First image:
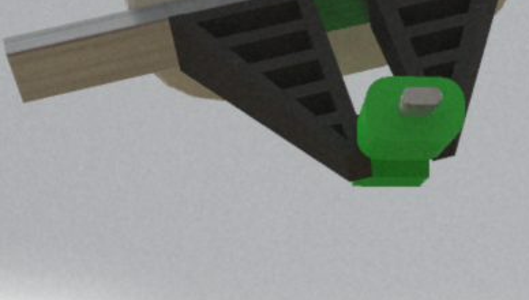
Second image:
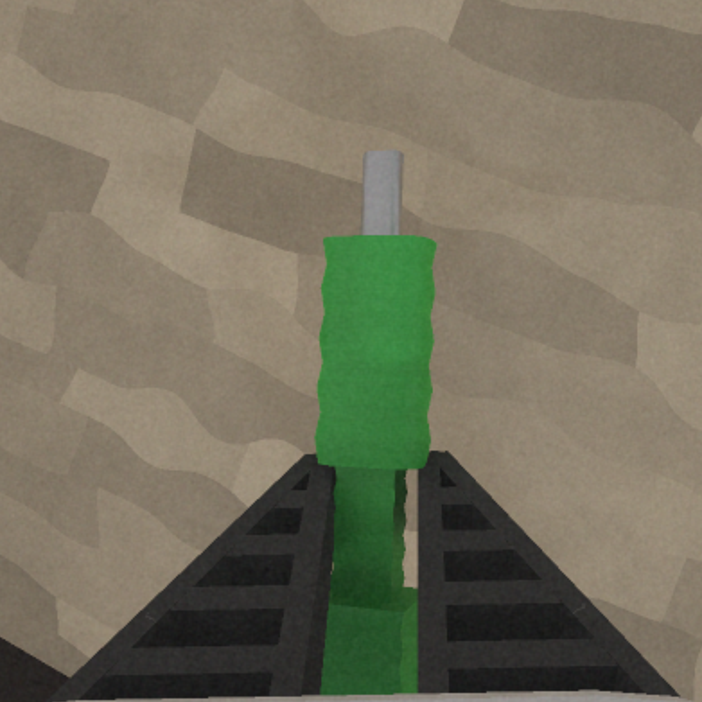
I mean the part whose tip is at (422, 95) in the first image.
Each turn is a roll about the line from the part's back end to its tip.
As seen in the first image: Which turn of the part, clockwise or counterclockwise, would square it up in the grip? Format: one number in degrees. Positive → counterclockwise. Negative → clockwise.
+15
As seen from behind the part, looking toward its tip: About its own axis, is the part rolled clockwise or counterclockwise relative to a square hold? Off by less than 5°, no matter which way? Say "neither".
Counterclockwise
